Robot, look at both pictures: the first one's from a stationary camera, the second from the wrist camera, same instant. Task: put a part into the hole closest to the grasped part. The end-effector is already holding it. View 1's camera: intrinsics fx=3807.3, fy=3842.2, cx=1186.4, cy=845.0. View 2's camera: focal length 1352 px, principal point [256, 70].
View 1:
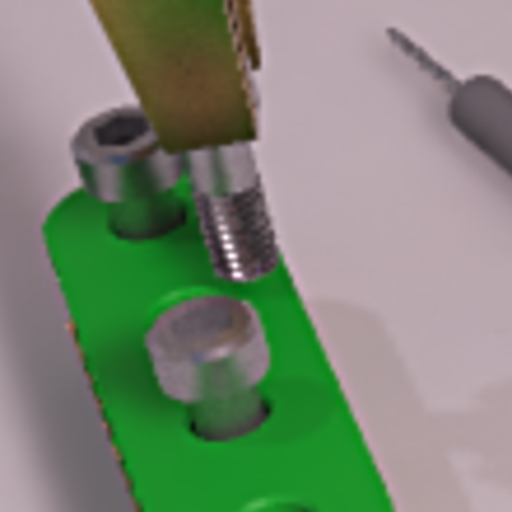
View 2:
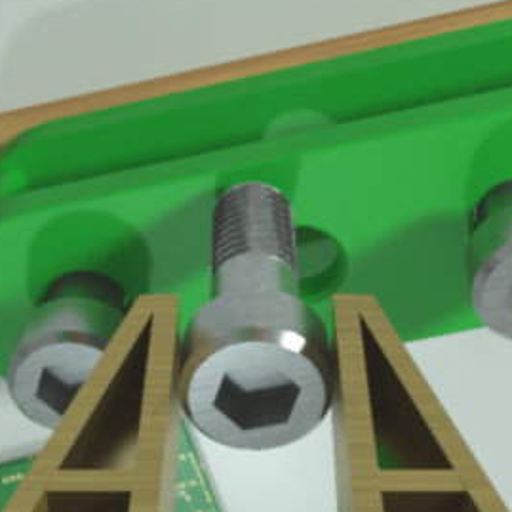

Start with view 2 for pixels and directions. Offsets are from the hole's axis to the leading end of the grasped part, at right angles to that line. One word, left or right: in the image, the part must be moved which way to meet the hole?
right
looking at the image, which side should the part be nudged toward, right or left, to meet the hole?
right
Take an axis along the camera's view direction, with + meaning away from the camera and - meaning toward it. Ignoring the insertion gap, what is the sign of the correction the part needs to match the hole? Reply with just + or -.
+
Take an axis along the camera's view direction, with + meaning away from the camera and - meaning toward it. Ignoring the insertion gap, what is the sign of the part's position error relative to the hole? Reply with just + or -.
-
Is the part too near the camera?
Yes
